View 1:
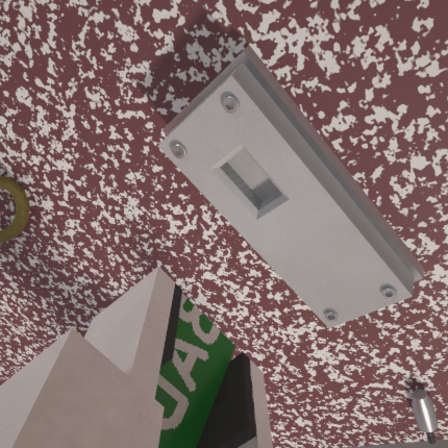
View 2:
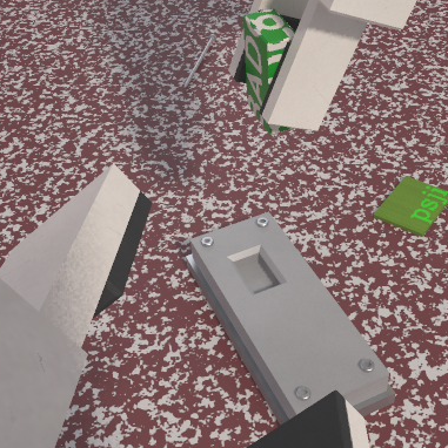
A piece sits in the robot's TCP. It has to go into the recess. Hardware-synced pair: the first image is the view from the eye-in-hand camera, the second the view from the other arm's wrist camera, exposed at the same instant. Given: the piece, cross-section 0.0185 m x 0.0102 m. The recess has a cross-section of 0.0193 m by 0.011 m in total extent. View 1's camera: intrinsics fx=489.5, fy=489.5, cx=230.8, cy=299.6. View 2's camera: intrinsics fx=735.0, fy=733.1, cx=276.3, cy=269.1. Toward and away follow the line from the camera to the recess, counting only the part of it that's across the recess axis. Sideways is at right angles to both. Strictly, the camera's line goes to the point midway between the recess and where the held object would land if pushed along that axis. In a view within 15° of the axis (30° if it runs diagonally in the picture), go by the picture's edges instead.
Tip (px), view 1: (192, 323)
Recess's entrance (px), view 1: (249, 183)
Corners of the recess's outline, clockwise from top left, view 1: (218, 170), (241, 151), (281, 197), (256, 213)
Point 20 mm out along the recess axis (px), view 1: (230, 218)
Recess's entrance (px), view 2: (256, 269)
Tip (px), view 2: (273, 116)
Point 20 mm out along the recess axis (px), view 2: (254, 231)
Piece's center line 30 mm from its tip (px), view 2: (271, 31)
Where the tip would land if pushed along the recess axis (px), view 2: (277, 262)
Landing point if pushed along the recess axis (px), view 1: (270, 171)

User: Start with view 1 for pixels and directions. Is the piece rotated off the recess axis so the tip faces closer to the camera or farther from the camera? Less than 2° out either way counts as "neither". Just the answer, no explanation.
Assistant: neither

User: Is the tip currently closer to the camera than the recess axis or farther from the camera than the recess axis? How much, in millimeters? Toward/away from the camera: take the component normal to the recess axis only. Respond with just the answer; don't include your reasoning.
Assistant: Closer, 7.9 mm

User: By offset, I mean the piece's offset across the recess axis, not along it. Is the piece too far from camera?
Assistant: No

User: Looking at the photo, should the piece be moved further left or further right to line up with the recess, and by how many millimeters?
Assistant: Further left, 4.0 mm

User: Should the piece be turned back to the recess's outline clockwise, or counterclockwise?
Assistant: counterclockwise

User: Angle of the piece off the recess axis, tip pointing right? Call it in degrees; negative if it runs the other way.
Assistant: -1

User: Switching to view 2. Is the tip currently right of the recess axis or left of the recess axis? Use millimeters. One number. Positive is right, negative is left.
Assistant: 8.3
